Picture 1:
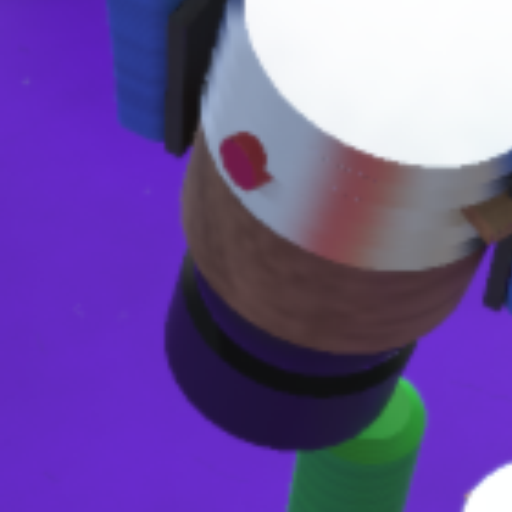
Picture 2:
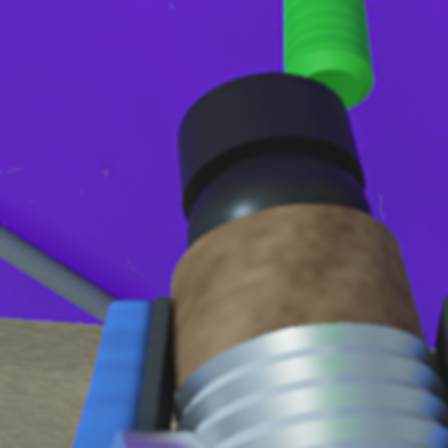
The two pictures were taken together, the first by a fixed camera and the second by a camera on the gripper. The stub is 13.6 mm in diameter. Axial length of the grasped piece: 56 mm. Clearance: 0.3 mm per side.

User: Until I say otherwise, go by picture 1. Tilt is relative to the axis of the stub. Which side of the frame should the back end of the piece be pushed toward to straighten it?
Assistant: Left
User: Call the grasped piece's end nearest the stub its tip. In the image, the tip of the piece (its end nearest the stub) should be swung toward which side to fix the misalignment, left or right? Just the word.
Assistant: right
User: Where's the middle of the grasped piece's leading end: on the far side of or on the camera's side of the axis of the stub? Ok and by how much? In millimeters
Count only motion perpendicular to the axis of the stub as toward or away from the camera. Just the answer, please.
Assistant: 0.9 mm to the far side
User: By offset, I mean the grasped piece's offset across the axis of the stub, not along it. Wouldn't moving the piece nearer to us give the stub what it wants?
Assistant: Yes
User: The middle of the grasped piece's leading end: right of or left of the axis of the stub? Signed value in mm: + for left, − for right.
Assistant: +10.2
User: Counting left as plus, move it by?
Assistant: -10.2 mm
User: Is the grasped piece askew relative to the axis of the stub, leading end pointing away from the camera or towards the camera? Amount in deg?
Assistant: 3.0° away
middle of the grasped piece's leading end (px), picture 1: (282, 350)
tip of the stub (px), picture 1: (368, 403)
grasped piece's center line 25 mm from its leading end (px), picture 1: (331, 223)
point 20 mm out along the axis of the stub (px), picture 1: (390, 297)
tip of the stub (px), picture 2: (329, 91)
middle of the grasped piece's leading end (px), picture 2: (264, 132)
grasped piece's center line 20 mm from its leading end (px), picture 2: (282, 245)
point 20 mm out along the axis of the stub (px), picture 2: (336, 198)
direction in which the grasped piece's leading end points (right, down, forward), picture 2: [-0.16, -0.69, 0.71]
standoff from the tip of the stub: 5.6 mm
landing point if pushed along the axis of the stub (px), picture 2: (264, 104)
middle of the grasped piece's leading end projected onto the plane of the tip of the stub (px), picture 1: (278, 379)
